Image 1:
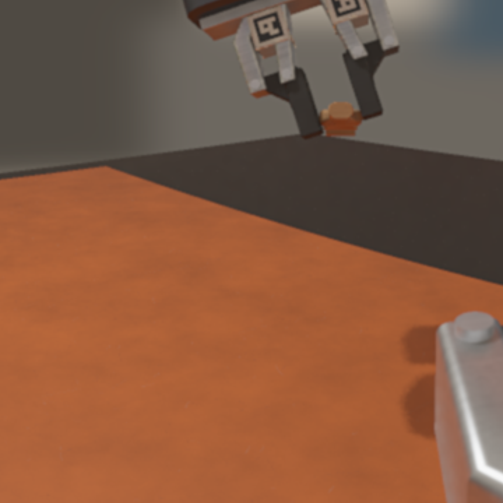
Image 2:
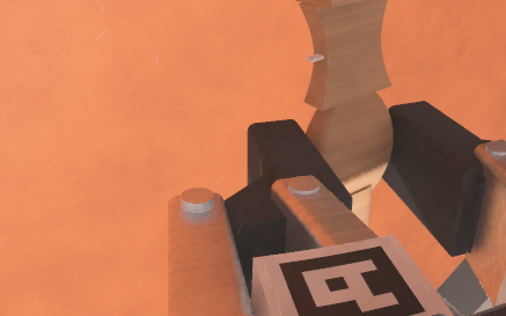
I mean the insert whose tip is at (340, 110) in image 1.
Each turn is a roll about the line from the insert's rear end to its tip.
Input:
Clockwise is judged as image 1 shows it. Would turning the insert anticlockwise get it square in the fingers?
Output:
Yes
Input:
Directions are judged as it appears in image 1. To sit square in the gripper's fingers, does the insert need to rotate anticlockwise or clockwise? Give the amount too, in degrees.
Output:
18° anticlockwise
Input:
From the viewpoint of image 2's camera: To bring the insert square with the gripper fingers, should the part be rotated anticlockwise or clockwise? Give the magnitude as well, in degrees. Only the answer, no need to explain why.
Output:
18° clockwise
